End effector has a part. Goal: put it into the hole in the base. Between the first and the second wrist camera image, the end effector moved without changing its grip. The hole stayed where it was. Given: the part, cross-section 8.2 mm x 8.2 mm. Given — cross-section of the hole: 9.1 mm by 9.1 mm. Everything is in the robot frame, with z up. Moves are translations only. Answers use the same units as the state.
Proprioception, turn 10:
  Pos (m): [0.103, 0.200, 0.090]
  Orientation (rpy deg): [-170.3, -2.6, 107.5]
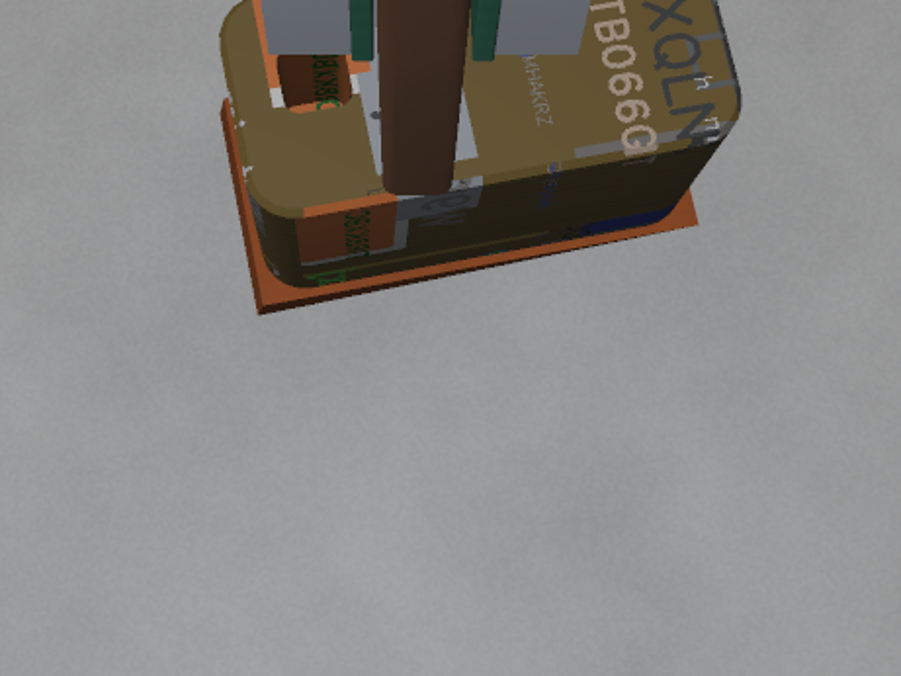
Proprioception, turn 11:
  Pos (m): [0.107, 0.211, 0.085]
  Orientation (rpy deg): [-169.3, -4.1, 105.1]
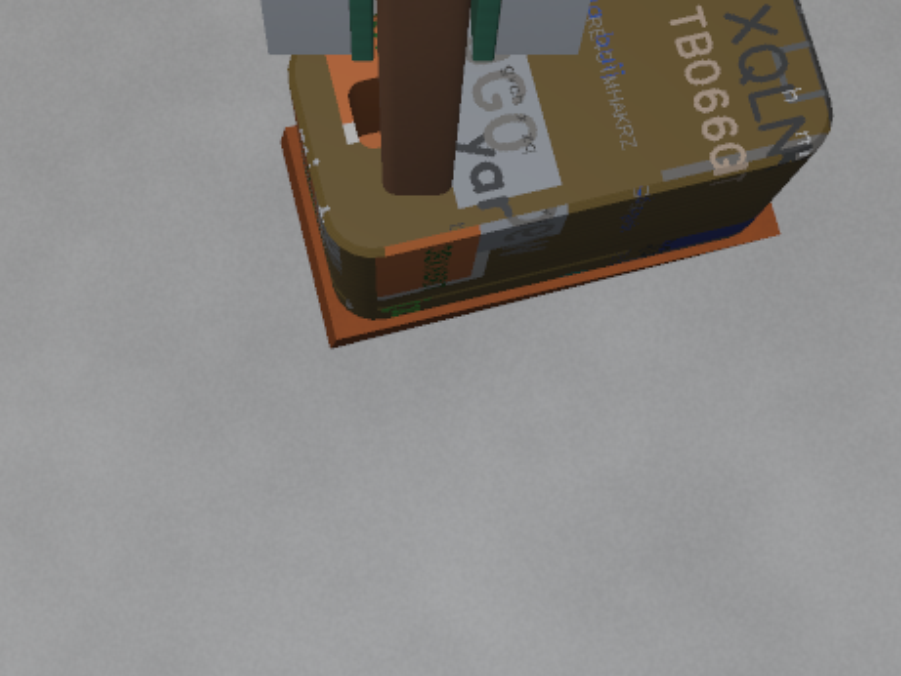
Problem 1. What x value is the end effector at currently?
0.107 m
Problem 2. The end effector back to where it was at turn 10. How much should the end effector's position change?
[-0.004, -0.011, 0.005]
